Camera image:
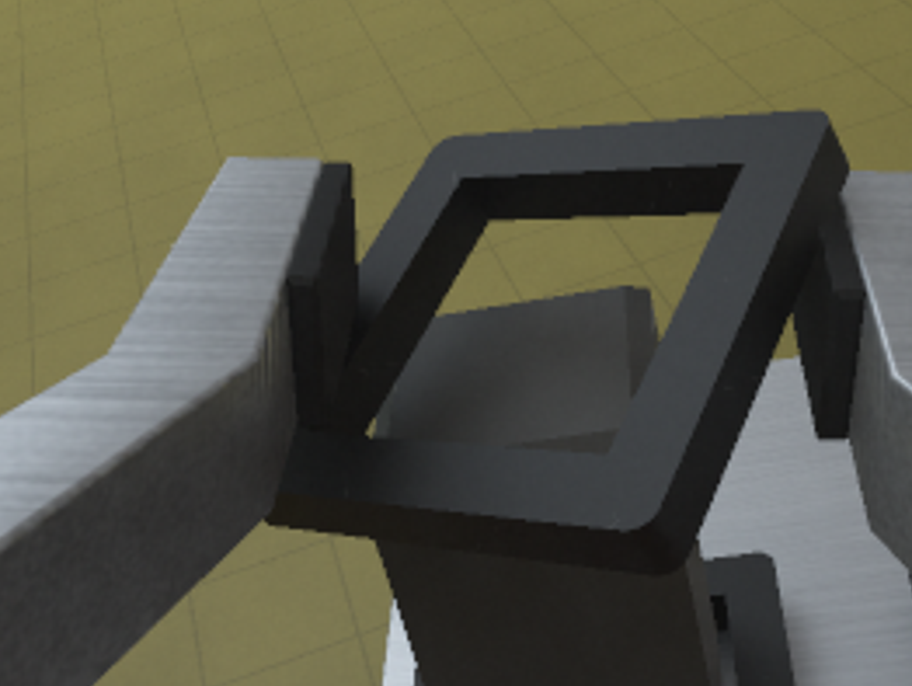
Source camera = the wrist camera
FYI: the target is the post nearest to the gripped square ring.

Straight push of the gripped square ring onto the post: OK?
Not yet. Tilt the gripped square ring's rear end 16° right and 5° farther from the camera, pivoting on its leading end. Twist it 29° counterclockwise, as seen from its rear end. Move the gripped square ring 4 mm left and 8 mm farther from the camera. Then push it straight on.
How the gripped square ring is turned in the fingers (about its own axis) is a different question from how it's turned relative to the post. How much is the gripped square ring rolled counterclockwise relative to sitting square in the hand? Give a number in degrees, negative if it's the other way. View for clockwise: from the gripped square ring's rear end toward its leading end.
-24
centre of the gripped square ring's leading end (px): (555, 343)
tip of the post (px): (510, 369)
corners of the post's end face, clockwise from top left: (404, 320), (623, 285), (632, 426), (383, 463)
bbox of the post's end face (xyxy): [383, 285, 632, 463]
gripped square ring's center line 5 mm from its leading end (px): (525, 298)
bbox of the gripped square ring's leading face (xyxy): [256, 158, 858, 582]
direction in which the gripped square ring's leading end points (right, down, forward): [0.44, 0.69, 0.57]
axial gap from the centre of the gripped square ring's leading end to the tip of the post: 7 mm
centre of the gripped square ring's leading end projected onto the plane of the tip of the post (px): (573, 418)
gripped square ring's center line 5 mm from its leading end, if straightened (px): (541, 288)
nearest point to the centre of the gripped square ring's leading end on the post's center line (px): (491, 297)
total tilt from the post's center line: 17°
